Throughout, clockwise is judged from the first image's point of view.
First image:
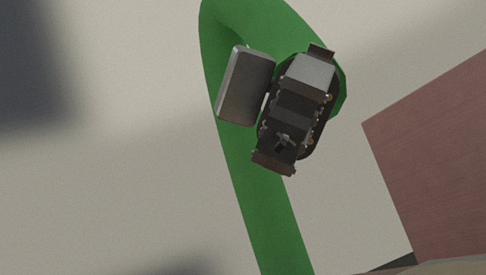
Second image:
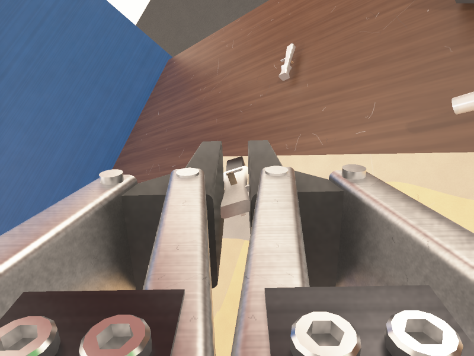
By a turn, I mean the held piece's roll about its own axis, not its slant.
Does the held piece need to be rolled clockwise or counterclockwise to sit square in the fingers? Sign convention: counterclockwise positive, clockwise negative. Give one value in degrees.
17
